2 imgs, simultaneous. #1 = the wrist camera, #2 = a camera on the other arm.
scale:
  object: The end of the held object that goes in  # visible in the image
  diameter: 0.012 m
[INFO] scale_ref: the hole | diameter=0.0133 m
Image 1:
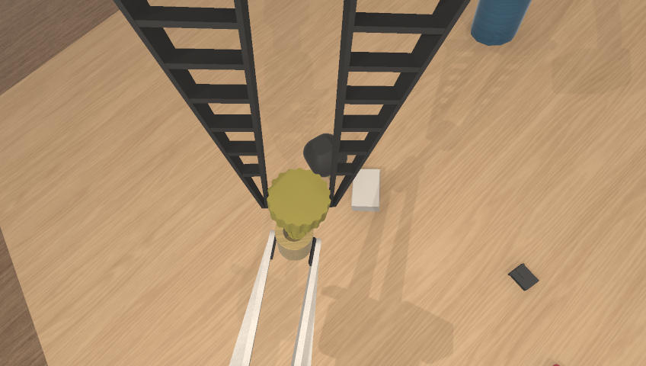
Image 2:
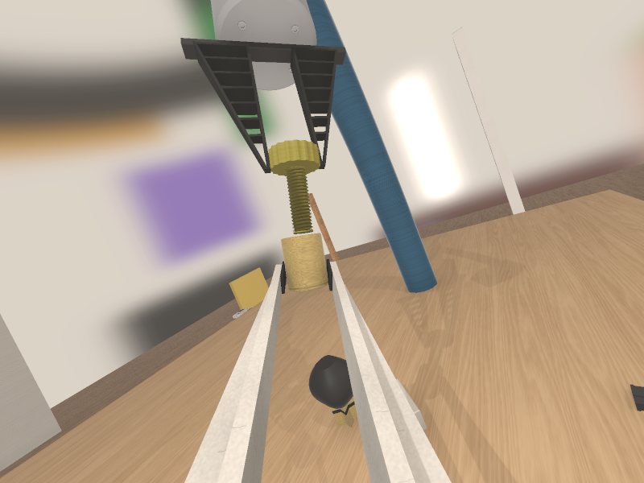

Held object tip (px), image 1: (296, 230)
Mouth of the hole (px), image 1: (294, 230)
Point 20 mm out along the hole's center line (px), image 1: (293, 219)
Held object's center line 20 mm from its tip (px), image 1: (297, 218)
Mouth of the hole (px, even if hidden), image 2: (301, 236)
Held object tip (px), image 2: (303, 232)
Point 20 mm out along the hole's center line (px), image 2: (295, 201)
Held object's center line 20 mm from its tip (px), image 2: (299, 198)
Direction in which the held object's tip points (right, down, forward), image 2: [0.12, 0.99, -0.05]
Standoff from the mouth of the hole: 2 mm
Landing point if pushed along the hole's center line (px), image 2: (303, 235)
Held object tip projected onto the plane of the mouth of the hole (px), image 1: (296, 231)

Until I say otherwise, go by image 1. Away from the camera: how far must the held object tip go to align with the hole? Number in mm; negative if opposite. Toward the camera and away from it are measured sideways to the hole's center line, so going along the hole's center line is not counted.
0

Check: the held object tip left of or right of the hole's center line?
Right

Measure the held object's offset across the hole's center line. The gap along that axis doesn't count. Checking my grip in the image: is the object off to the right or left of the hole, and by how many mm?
Right, 2 mm

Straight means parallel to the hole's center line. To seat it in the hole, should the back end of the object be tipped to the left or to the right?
left

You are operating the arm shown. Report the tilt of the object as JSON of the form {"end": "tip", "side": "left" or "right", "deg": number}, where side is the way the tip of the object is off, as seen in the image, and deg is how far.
{"end": "tip", "side": "left", "deg": 2}

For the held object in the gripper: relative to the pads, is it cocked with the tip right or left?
Left
